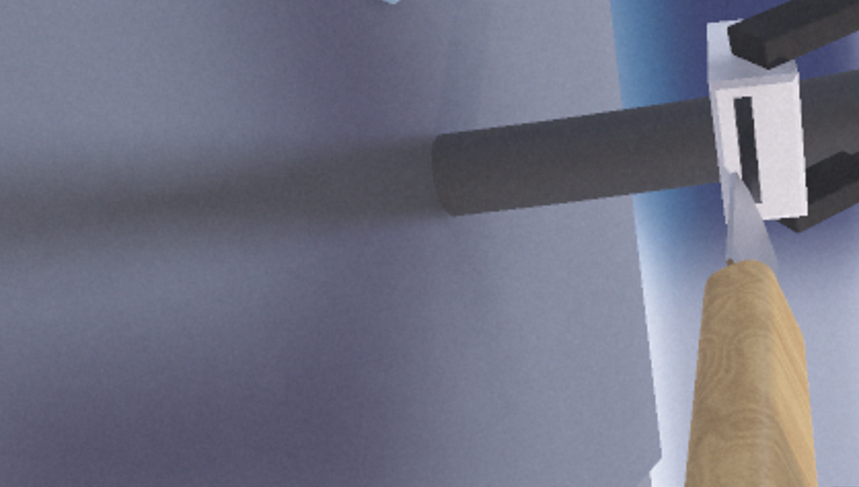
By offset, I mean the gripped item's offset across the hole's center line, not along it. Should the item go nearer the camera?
Yes

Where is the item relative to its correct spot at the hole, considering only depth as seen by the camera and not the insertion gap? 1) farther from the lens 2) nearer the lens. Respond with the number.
1

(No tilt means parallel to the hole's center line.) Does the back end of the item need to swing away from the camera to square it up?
Yes

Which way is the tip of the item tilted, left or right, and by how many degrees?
Right, 2 degrees

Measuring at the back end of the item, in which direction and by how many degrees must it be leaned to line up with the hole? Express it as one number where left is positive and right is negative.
-2°

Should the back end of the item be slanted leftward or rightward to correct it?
It should be slanted rightward.

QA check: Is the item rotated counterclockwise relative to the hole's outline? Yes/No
Yes

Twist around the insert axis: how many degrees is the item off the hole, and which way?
18°, counterclockwise

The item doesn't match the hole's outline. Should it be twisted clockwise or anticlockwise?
clockwise
